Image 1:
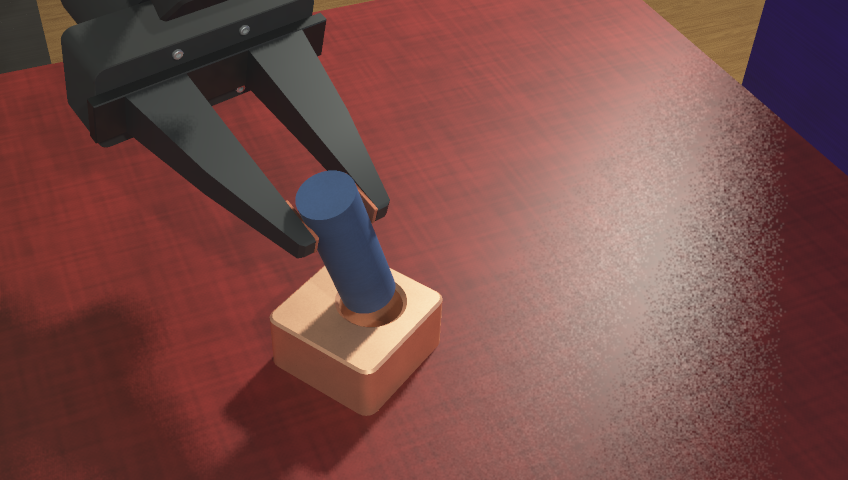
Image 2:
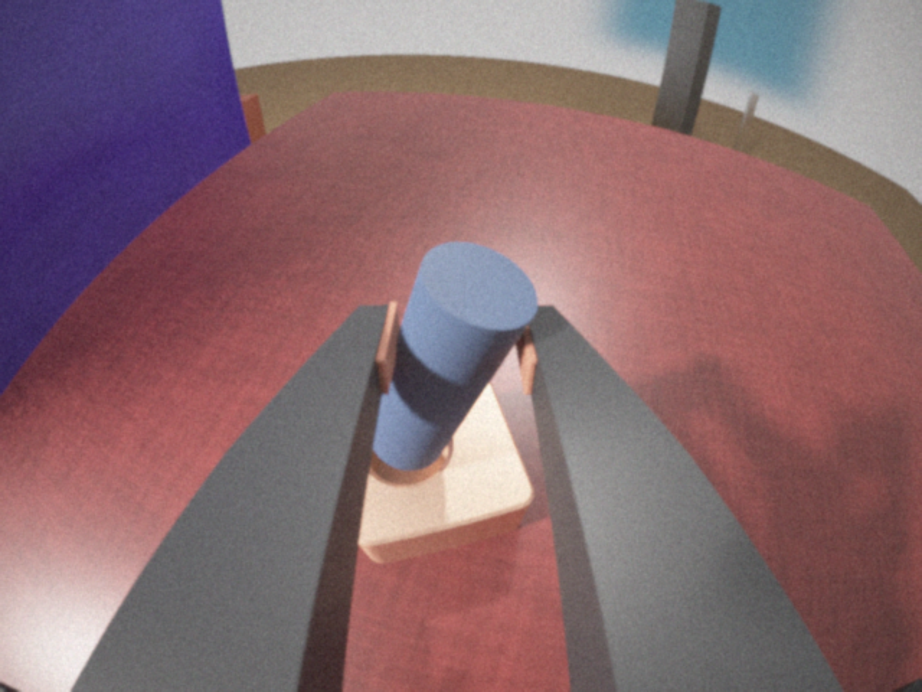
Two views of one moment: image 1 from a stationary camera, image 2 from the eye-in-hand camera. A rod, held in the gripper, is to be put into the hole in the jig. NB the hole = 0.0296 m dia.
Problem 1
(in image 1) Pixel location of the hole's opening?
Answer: [371, 300]

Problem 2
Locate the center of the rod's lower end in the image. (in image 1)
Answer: [368, 289]

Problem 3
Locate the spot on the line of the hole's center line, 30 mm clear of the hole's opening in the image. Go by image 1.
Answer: [371, 253]

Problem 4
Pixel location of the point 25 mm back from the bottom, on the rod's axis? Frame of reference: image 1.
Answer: [354, 258]

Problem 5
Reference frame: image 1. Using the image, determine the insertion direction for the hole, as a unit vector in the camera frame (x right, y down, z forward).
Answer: [-0.03, 0.74, 0.67]

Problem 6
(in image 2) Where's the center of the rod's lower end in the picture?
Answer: [407, 435]

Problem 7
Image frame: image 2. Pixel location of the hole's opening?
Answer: [405, 443]

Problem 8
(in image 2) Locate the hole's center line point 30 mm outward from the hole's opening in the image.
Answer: [396, 396]

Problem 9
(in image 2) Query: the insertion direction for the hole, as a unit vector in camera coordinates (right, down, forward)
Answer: [-0.01, 0.66, 0.75]

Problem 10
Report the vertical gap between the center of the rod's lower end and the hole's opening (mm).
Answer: 7.5

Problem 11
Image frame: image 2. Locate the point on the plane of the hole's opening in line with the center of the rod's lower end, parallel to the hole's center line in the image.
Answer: [409, 445]

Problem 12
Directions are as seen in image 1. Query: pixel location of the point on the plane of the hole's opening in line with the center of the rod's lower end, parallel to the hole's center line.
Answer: [368, 301]

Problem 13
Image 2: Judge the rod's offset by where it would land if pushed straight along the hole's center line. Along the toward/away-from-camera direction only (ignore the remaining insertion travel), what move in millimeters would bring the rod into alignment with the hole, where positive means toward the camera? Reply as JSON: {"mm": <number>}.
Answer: {"mm": -0.9}

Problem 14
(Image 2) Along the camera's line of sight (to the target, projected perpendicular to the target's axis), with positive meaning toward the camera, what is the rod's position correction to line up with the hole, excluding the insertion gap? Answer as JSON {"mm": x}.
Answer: {"mm": -0.9}

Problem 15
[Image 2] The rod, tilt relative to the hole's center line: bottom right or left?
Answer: Left

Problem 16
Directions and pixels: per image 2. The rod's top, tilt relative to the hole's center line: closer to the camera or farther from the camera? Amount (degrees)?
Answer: 5° closer

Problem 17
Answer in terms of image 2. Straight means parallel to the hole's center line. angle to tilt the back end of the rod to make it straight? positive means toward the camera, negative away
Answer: -5°

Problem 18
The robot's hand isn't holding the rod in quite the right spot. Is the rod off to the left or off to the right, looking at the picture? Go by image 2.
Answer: It's off to the right.

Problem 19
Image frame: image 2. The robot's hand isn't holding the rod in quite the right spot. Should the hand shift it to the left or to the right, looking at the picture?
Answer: It should shift it to the left.
